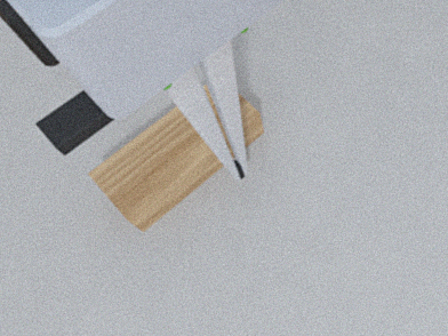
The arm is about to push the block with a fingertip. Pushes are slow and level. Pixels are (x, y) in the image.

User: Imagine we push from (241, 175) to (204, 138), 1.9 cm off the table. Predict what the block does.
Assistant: It slides, and turns counterclockwise by about 15° (seen from above).
